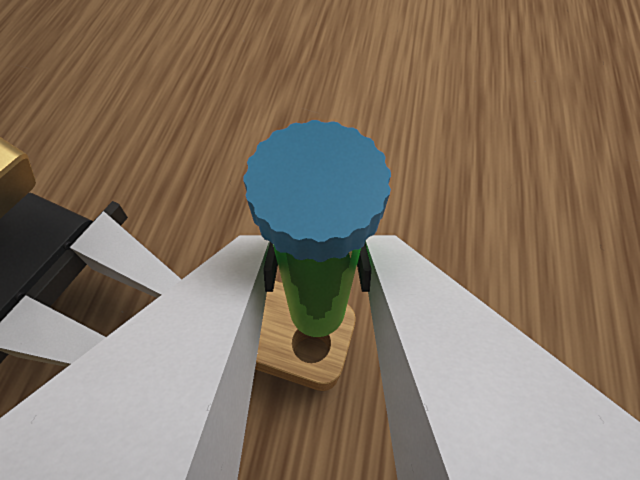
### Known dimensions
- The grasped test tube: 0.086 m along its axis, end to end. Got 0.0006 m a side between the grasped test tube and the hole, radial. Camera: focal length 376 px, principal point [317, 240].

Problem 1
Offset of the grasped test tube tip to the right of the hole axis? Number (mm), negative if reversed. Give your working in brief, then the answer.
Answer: Tip at [317, 309], hole at [311, 342]
Gap along the axis ≈ 75.7 mm
Pushed straight in, it lands at [317, 347]
Its miss has a component of 6.1 px right
Scale that way ≈ 1.76 px/mm
Offset = 6.1 / 1.76 = 3.5 mm
=> 3.5
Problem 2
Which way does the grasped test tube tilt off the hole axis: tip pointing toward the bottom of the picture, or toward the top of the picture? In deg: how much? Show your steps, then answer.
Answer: Tip at [317, 309]
50 mm back along its center line: [317, 257]
If it were straight, that would be at [317, 257]
The difference has a component of 0.0 px toward the bottom of the picture
At about 3.44 px/mm, that's 0.0 / 3.44 = 0.0 mm
Its back end leans asin(0.0 / 50) = 0° that way
=> 0°
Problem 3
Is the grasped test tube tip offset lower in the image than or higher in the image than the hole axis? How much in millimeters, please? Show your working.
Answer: Tip at [317, 309], hole at [311, 342]
Gap along the axis ≈ 75.7 mm
Pushed straight in, it lands at [317, 347]
Its miss has a component of 4.4 px toward the bottom of the picture
Scale that way ≈ 1.8 px/mm
Offset = 4.4 / 1.8 = 2.4 mm
=> lower, 2.4 mm
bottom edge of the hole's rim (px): [311, 363]
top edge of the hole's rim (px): [311, 323]
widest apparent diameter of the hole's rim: 40 px
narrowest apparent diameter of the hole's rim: 39 px
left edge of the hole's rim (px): [291, 342]
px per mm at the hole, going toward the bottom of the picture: 1.8
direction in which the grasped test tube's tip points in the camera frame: [0.00, 0.45, 0.90]
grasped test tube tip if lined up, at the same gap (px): [308, 303]
